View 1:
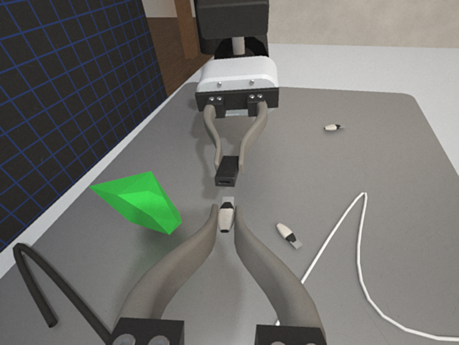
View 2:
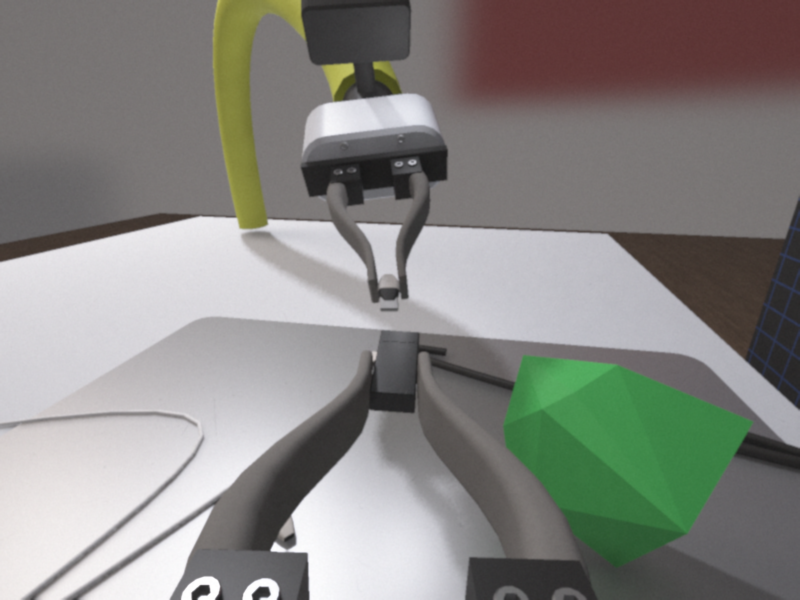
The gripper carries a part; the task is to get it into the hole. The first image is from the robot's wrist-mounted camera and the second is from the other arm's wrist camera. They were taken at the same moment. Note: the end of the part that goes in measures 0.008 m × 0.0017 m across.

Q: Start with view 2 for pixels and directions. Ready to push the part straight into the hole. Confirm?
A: No. Tilt the part's rear end 6.5 degrees right, pivoting on its tip. Move the part 6 mm right. Then slide it straight in.
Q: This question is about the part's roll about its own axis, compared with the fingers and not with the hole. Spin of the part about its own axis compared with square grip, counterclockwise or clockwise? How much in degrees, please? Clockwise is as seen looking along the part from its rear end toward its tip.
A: Counterclockwise, 7.1 degrees
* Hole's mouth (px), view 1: [224, 182]
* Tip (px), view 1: [228, 197]
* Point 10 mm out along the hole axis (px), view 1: [221, 190]
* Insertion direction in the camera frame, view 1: [0.17, -0.54, 0.82]
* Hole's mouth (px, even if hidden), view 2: [400, 339]
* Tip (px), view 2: [389, 309]
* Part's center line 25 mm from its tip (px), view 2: [388, 281]
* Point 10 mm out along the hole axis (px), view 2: [402, 324]
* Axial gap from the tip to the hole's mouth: 19 mm
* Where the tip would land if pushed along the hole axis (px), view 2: [384, 336]
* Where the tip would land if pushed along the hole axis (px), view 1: [232, 181]
